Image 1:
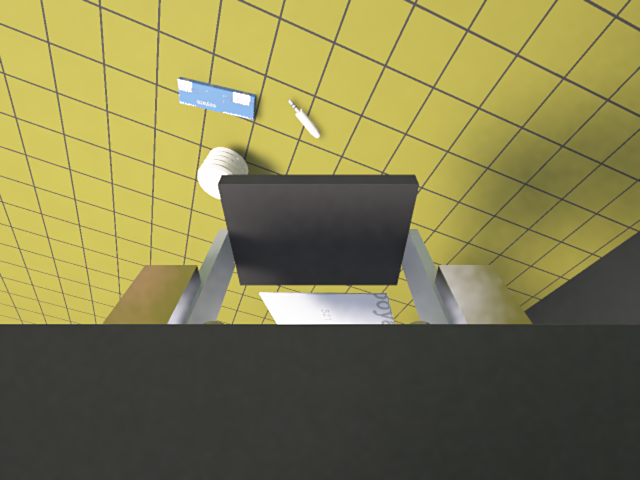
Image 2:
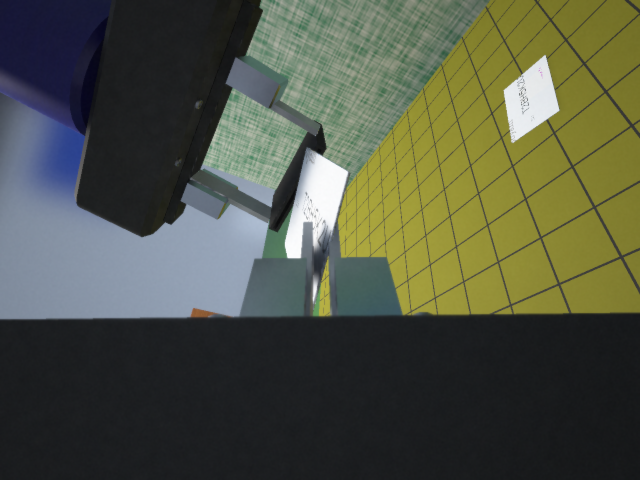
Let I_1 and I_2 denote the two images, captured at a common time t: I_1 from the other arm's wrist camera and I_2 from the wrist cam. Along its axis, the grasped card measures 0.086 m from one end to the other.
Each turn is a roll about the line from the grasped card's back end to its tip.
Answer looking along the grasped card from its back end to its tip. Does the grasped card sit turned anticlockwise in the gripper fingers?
No
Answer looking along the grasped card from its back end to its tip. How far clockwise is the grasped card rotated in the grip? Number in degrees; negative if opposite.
+15
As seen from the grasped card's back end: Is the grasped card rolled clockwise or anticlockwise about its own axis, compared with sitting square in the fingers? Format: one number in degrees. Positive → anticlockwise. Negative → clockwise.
-15
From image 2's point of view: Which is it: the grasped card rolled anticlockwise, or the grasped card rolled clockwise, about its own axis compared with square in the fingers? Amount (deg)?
15° clockwise
